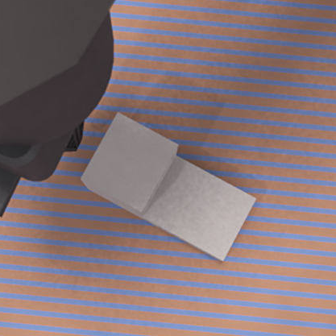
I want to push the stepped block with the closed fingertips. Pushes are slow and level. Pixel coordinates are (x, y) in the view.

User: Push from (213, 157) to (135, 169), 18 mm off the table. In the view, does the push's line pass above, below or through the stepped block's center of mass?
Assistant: Above it

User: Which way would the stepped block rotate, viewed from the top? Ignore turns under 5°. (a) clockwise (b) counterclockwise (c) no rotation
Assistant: b
